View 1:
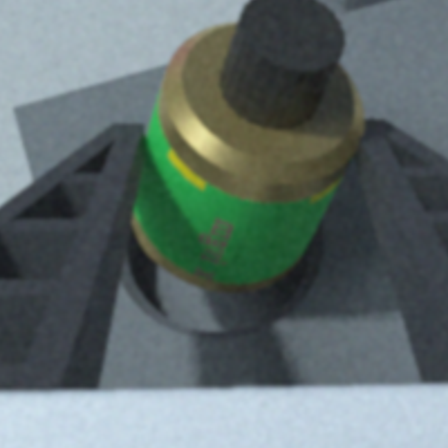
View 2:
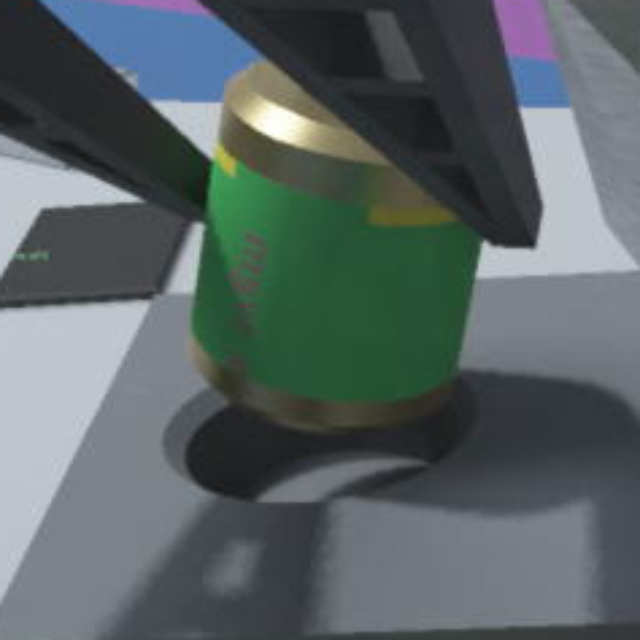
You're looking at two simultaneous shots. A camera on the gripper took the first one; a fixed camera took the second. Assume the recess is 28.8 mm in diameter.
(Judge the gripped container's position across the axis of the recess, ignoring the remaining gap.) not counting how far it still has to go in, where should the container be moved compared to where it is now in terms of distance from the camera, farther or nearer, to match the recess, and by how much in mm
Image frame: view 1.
nearer, 1.0 mm
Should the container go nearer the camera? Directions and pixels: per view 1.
Yes
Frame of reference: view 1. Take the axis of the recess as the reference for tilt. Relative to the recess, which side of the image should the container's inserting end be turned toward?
Right
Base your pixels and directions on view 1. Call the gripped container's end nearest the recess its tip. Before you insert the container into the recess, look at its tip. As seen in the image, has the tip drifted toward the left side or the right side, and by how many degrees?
The left side, 14.2 degrees
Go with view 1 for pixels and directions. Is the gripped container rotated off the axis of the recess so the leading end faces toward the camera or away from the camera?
toward
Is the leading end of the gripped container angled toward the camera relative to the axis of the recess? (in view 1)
yes
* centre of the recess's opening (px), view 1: (218, 238)
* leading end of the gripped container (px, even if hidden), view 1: (217, 219)
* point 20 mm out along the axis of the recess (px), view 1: (215, 174)
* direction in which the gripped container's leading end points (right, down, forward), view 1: [-0.22, 0.64, 0.73]
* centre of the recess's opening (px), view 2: (320, 421)
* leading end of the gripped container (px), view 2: (319, 377)
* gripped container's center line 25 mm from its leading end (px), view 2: (357, 154)
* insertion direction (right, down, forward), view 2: [0.08, 0.92, 0.38]
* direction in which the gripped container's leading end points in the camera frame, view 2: [-0.18, 0.91, 0.37]
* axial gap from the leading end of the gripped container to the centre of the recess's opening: 4.7 mm
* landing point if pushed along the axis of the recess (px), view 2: (324, 417)
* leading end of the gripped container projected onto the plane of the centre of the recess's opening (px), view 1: (218, 233)
